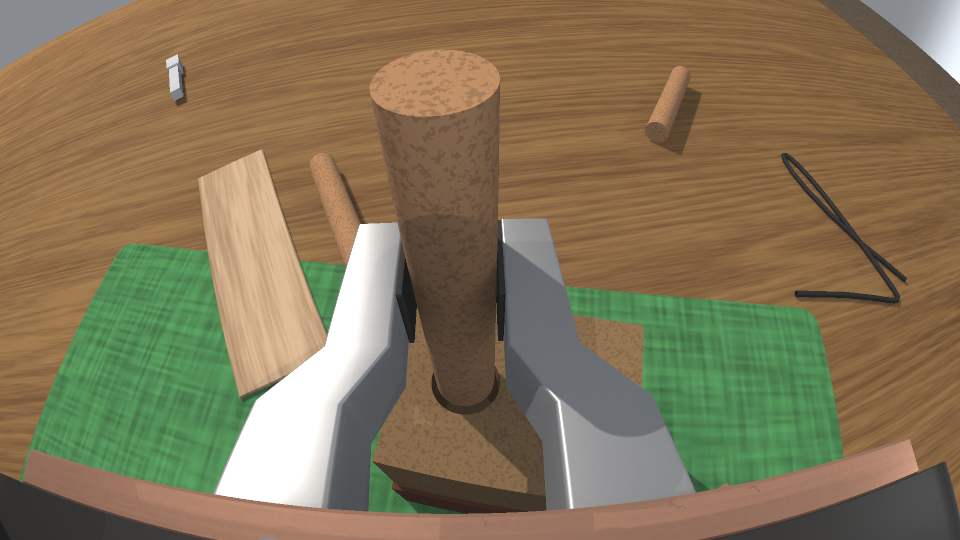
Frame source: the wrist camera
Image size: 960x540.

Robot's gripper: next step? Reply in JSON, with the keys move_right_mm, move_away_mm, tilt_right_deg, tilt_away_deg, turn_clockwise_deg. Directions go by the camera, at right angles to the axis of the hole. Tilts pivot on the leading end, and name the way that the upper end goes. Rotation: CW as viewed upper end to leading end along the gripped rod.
{"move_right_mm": 0.0, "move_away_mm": -0.7, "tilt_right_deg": 0, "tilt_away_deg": 0, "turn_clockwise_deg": 0}
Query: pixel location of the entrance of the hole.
(465, 382)
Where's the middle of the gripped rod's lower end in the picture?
(465, 379)
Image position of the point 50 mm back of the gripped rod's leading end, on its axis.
(451, 255)
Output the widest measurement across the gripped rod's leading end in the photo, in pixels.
57 px
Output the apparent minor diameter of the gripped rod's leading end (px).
52 px
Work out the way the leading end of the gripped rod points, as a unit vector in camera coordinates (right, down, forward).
[0.02, 0.58, 0.81]
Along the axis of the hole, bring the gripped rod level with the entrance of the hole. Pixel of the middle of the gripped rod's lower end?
(465, 379)
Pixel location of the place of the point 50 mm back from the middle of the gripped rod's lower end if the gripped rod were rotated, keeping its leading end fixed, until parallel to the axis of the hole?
(450, 256)
